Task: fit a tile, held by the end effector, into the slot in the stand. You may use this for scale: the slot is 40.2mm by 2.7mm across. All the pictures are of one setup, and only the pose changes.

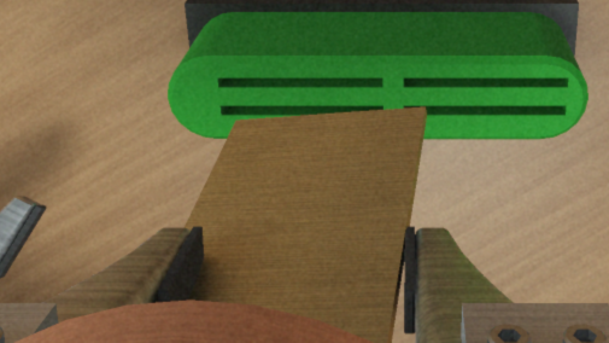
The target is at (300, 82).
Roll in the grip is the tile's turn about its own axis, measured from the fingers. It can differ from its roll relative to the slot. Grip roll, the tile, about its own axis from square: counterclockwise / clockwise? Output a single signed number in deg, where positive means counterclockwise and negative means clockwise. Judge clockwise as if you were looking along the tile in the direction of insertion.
10
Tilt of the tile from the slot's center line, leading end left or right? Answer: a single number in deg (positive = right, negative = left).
4
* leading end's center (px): (329, 117)

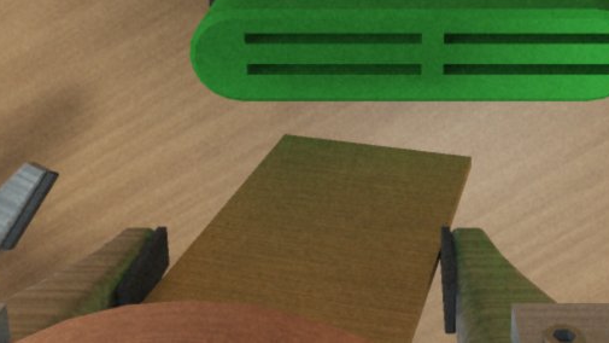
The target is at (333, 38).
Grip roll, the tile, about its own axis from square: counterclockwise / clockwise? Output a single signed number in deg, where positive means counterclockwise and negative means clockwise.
0
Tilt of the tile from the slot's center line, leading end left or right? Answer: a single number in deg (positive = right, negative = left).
14
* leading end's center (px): (376, 149)

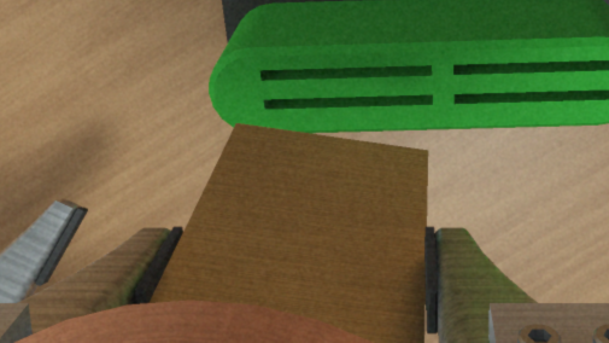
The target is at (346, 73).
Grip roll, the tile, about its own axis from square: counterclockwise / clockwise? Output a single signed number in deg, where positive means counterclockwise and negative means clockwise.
-8
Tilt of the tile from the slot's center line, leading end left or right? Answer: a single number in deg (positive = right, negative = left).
1
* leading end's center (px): (332, 140)

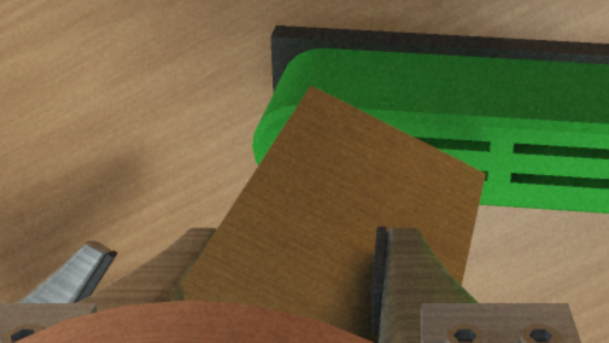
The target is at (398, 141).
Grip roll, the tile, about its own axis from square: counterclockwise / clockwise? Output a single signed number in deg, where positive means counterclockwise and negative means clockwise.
-24
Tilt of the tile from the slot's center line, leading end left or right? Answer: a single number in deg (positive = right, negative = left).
7
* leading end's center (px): (396, 132)

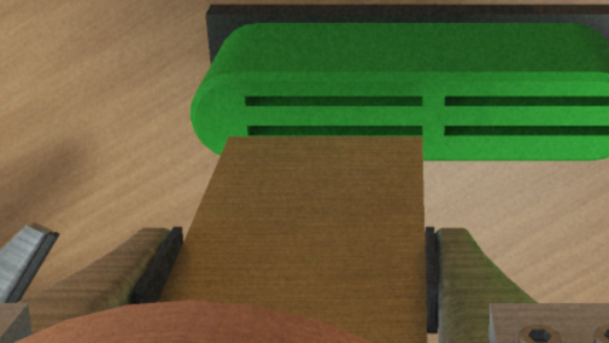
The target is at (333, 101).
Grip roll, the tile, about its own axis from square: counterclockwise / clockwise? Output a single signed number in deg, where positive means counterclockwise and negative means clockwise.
0
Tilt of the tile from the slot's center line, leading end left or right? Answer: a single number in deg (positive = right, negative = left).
0
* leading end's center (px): (325, 140)

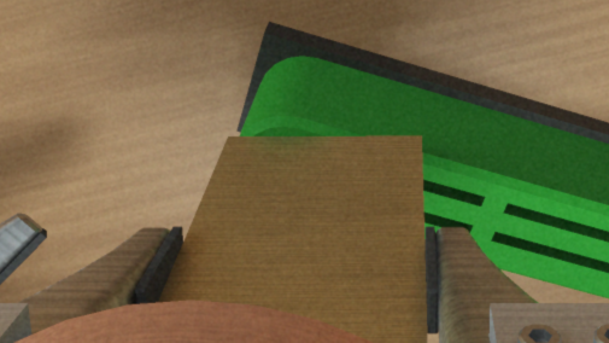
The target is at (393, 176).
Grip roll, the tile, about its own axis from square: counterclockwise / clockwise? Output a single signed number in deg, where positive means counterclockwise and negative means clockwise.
0
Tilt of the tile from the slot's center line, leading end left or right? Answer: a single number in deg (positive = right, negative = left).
0
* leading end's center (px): (325, 140)
